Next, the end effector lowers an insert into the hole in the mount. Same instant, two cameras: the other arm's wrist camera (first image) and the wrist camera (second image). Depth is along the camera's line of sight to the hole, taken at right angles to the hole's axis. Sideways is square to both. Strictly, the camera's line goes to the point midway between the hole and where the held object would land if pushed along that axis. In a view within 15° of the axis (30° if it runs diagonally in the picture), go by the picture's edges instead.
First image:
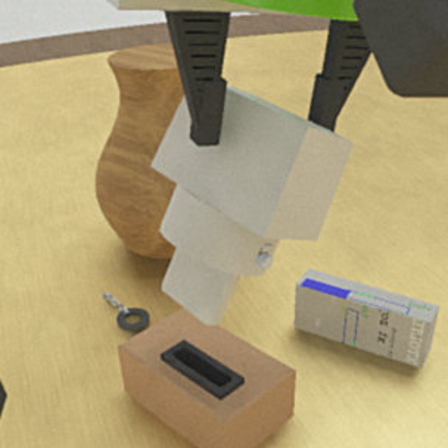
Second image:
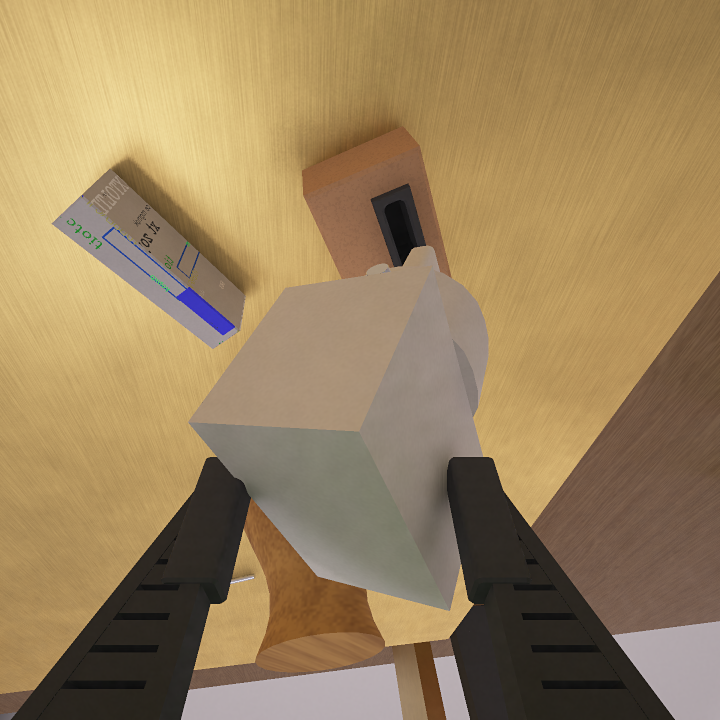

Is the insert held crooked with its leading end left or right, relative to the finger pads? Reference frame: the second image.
right
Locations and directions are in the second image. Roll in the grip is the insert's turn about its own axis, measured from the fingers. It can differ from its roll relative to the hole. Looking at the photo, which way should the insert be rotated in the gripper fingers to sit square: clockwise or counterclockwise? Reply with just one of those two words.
clockwise
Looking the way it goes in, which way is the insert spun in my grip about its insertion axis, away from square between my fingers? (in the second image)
Counterclockwise
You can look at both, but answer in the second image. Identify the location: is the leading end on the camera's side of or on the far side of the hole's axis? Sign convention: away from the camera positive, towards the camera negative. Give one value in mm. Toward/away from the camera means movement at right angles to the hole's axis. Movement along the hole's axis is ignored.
2.6
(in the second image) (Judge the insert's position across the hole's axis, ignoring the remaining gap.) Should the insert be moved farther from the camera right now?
No
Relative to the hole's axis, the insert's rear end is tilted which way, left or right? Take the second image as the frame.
left
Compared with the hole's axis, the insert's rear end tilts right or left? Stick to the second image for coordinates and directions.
left
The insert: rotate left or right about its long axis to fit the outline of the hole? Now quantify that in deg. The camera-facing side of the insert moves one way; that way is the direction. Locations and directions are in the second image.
0.4° right
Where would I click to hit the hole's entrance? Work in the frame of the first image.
[201, 365]
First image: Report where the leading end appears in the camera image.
[189, 306]
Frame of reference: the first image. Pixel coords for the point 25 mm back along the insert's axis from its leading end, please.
[213, 248]
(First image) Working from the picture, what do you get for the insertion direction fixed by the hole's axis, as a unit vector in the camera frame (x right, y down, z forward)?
[0.00, 0.88, 0.48]
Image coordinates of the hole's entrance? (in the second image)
[405, 240]
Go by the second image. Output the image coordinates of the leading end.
[433, 286]
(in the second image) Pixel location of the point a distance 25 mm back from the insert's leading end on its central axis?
[412, 334]
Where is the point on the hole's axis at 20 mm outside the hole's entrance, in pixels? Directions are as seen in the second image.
[417, 267]
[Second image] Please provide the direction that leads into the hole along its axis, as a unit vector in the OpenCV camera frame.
[-0.12, -0.66, 0.74]
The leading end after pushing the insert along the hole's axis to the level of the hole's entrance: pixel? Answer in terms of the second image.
[412, 244]
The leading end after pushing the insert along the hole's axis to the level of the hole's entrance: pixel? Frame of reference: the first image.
[193, 364]
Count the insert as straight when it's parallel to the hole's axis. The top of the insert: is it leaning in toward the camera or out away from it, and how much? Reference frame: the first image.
Out away from the camera, 12.1 degrees
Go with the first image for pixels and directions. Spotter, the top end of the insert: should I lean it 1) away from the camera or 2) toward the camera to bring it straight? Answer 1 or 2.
2
